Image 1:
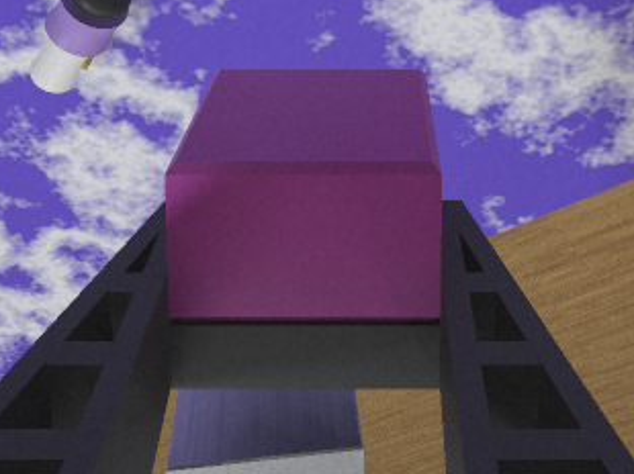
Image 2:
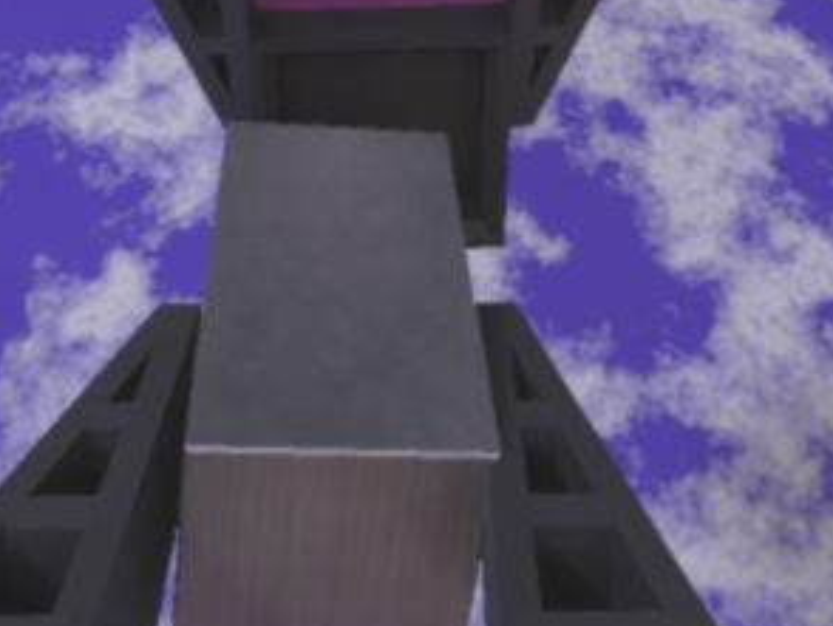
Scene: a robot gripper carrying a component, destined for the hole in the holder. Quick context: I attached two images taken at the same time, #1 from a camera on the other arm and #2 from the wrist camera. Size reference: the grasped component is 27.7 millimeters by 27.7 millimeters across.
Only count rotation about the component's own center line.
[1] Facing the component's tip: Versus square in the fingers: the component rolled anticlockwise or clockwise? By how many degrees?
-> Anticlockwise, 6.8°
